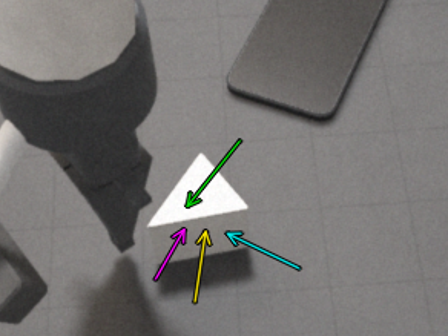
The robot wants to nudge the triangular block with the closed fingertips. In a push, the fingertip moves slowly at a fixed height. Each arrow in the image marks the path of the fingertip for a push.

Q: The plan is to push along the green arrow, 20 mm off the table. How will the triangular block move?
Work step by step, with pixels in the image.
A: The push goes from [240, 140] to [187, 206].
In the image, it goes mostly down.
The center of mass is at [201, 215].
The push's line passes left of the center of mass.
Pushing down, left of the center of mass, turns it counterclockwise.
Answer: It slides, and turns counterclockwise by about 30° (seen from above).
